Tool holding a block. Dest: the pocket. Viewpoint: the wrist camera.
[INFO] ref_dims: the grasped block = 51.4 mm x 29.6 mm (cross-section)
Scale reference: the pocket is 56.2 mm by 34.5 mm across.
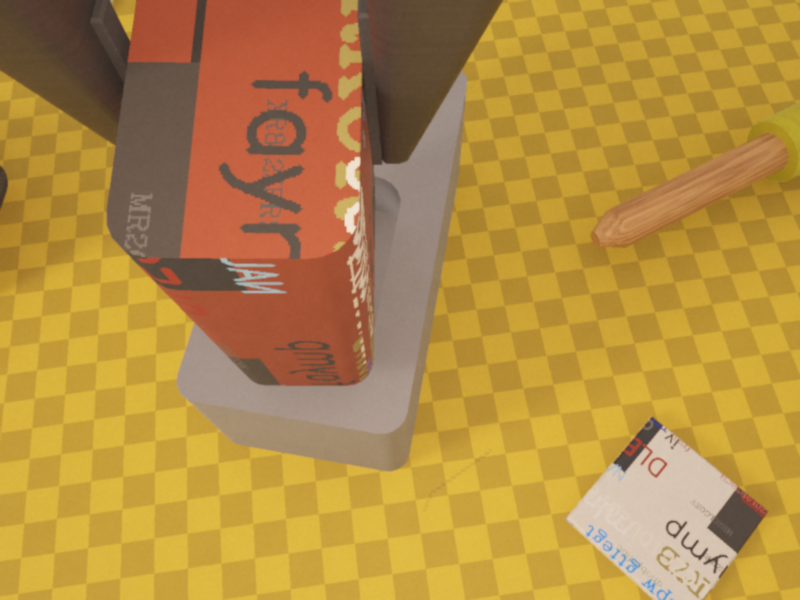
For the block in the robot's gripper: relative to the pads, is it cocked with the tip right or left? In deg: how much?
left, 2°

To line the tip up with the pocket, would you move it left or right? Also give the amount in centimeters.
right, 0.27 cm

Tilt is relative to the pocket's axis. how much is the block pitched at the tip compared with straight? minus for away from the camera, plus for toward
-7°

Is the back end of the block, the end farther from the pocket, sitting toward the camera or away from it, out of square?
Toward the camera

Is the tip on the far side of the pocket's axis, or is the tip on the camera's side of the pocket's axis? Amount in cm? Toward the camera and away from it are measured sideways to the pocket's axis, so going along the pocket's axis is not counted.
camera's side, 0.83 cm

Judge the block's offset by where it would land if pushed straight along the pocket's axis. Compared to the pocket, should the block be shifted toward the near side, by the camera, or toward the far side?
Toward the far side, 8.3 mm.

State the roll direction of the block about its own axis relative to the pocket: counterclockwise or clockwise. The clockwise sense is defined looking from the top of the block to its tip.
counterclockwise

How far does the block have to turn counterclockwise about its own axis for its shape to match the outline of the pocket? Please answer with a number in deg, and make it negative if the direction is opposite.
-10
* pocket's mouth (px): (318, 263)
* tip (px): (311, 277)
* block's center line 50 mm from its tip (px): (279, 176)
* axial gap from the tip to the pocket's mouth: 0.96 cm
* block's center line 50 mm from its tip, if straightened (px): (269, 145)
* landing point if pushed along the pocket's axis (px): (316, 294)
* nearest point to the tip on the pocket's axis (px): (313, 244)
